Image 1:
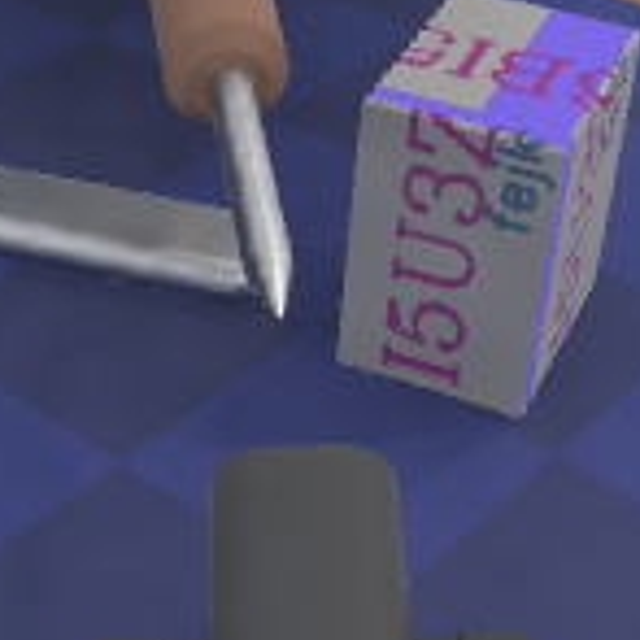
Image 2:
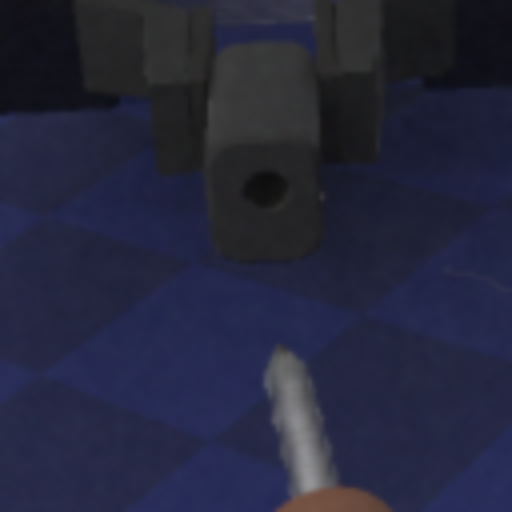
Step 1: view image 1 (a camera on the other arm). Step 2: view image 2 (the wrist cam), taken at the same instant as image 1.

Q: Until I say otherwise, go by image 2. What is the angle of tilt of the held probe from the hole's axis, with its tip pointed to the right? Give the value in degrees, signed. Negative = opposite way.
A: -7

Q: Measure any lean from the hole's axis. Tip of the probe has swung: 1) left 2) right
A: 1

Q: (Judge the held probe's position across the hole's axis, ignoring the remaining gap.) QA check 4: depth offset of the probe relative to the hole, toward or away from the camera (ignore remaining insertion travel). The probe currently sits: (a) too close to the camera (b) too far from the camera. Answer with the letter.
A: b

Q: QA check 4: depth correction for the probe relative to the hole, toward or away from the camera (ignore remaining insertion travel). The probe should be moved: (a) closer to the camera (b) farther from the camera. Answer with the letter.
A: a

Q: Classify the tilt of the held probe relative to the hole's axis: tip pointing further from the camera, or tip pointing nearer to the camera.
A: further

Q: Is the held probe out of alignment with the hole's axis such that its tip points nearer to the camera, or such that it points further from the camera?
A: further
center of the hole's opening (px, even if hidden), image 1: [300, 509]
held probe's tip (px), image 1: [279, 318]
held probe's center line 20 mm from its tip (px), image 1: [247, 171]
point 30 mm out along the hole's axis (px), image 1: [290, 258]
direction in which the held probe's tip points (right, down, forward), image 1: [0.09, 0.65, -0.76]
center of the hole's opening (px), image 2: [266, 191]
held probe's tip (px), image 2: [279, 346]
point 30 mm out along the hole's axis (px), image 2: [265, 337]
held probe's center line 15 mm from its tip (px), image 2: [298, 422]
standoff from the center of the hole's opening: 26.3 mm
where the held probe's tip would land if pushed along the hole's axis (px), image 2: [278, 217]
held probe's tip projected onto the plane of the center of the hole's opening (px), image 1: [285, 545]
